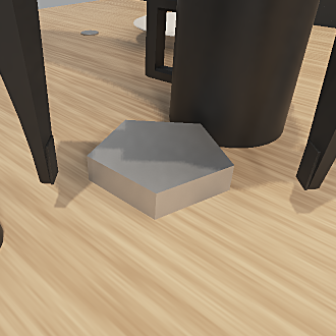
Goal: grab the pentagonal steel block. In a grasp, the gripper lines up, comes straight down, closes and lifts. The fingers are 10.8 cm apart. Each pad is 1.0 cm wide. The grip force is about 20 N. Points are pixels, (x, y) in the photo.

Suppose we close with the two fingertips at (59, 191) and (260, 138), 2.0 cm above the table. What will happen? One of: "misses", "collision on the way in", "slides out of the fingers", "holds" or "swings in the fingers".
misses
